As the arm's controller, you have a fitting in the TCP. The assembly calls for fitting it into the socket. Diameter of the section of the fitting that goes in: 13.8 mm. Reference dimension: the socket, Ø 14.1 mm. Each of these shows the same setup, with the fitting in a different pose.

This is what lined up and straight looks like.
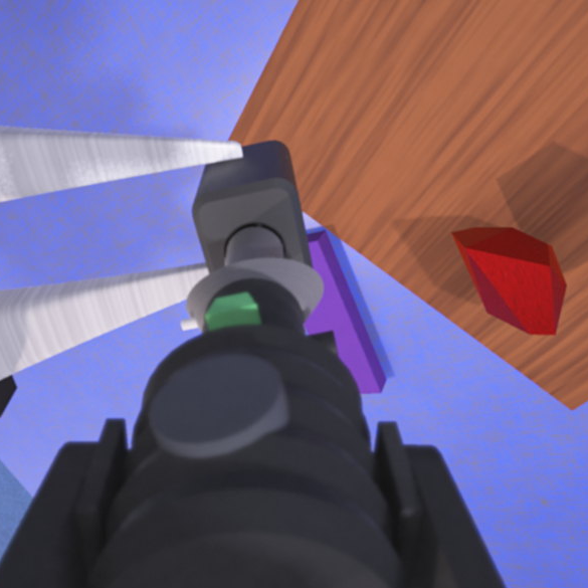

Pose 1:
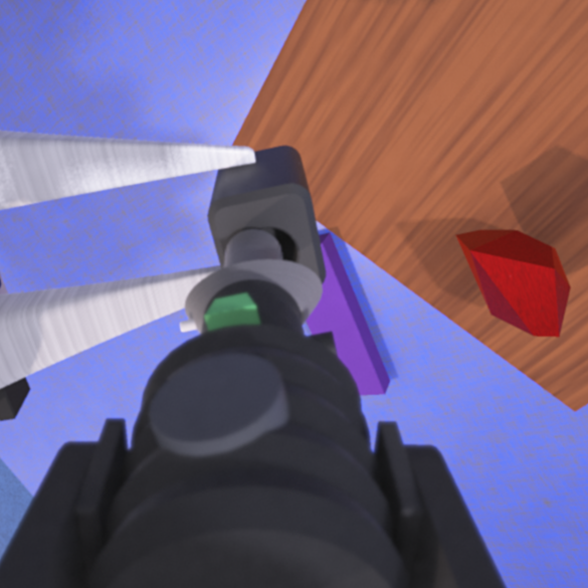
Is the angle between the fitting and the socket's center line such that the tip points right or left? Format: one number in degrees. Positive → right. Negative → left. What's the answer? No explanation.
0
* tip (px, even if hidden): (253, 254)
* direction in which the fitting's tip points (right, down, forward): [-0.02, -0.41, 0.91]

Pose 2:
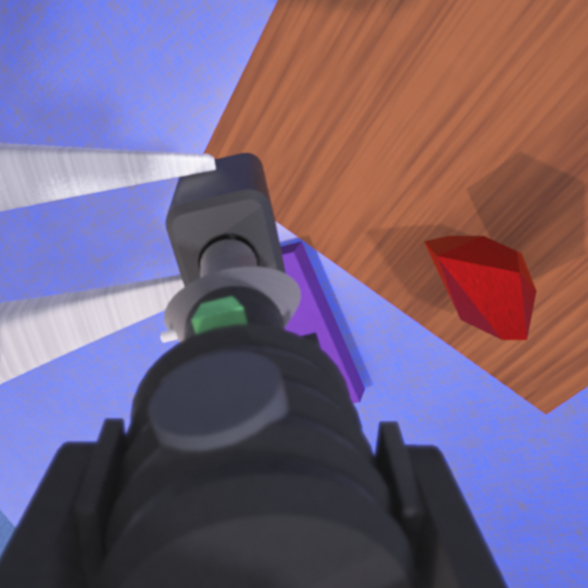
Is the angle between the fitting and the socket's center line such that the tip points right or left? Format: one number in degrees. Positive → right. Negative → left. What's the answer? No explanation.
-2
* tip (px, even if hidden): (228, 264)
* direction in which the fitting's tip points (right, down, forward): [-0.10, -0.38, 0.92]

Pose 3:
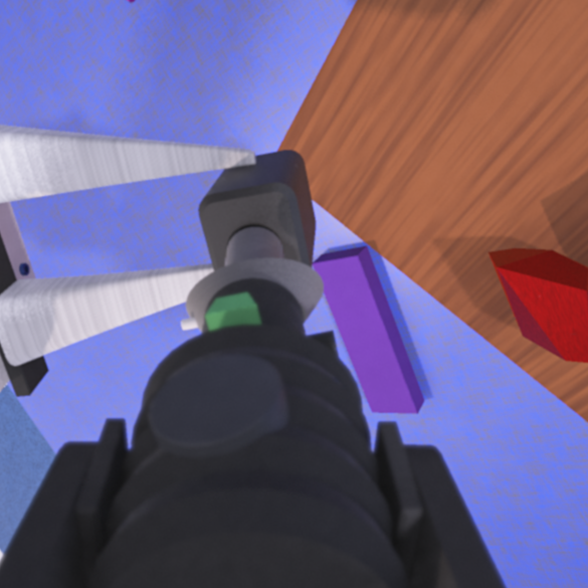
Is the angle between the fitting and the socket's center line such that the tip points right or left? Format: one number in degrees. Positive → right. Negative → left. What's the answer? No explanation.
-7
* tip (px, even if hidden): (255, 252)
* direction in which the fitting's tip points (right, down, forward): [-0.01, -0.42, 0.91]
